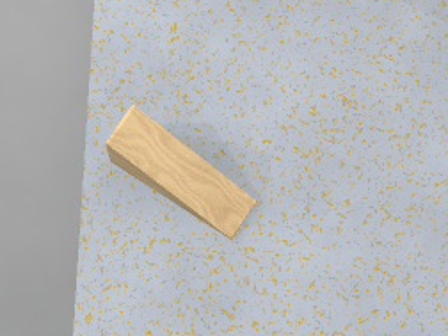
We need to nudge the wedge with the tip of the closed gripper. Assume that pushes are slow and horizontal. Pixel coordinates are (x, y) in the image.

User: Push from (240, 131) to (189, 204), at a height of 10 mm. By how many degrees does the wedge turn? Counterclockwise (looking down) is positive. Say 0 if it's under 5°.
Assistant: -40
